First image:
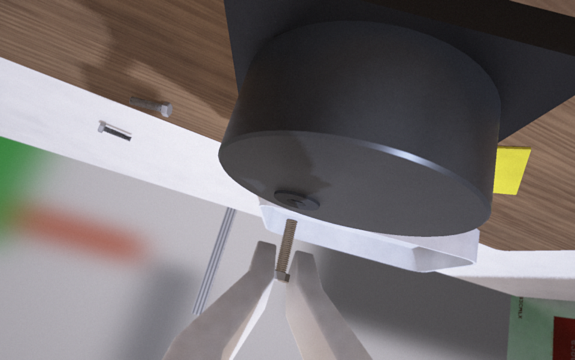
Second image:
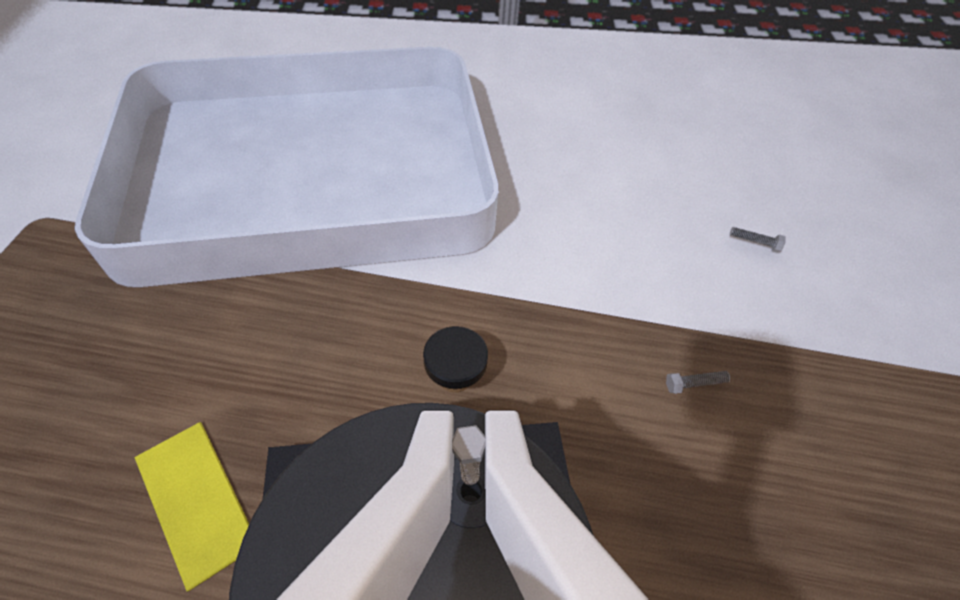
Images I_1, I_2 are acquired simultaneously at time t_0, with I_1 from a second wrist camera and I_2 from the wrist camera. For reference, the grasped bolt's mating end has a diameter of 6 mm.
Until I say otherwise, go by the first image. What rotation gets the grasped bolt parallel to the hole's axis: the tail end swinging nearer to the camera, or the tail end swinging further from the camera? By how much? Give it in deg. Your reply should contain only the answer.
1 degree further
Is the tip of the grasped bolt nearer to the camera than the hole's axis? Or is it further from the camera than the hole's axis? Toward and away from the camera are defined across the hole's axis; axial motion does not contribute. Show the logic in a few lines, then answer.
The first image: leading end at x=292, y=220, hole at x=296, y=202
The second image: leading end at x=470, y=475, hole at x=471, y=489
Let g be the gap along the axis, d the offset away from the first image's camera, and s the offset to the right in the first image
s ≈ 0.4 mm
In the first image it looks 9.1 mm out along the axis: 0.97 g + 0.24 d = 9.1
In the second image it looks 4.1 mm out along the axis: 0.31 g + 0.93 d - 0.19 s = 4.1
Solving: g = 9.0 mm, d = 1.5 mm
Answer: Further
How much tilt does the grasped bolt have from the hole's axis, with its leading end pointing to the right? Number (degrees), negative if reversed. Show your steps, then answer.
Leading end at x=292, y=220
30 mm back along its center line: x=278, y=281
If it were straight, that would be at x=275, y=280
The difference has a component of 2.8 px to the right
At about 2.11 px/mm, that's 2.8 / 2.11 = 1.3 mm
Its tail end leans asin(1.3 / 30) = 2° that way, so its leading end points to the left
Answer: -2
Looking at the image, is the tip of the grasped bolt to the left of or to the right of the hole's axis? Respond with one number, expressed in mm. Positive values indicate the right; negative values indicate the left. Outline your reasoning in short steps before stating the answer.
Leading end at x=292, y=220, hole at x=296, y=202
Gap along the axis ≈ 9.0 mm
Pushed straight in, it lands at x=296, y=203
Its miss has a component of 0.8 px to the right
Scale that way ≈ 1.97 px/mm
Offset = 0.8 / 1.97 = 0.4 mm
Answer: 0.4
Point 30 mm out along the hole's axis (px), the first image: x=280, y=261
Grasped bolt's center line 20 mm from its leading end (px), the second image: x=469, y=454
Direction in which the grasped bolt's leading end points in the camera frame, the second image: [0.00, 0.57, 0.82]
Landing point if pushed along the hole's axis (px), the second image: x=469, y=485
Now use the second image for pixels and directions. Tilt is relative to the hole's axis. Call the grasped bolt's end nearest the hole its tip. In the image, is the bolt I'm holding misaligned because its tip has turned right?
Yes
